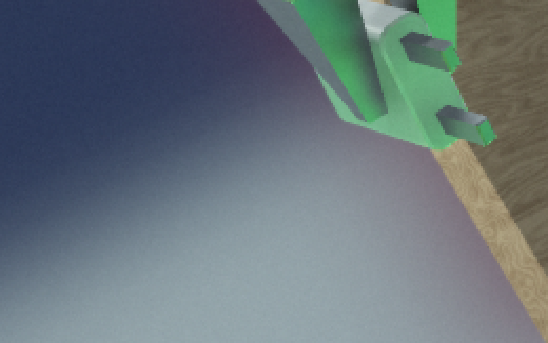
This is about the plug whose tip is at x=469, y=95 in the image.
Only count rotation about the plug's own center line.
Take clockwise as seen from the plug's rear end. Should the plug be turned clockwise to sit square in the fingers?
No
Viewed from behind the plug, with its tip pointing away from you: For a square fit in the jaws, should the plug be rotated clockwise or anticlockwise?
Anticlockwise
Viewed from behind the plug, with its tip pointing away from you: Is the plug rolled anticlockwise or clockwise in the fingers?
Clockwise
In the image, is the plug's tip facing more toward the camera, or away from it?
Toward
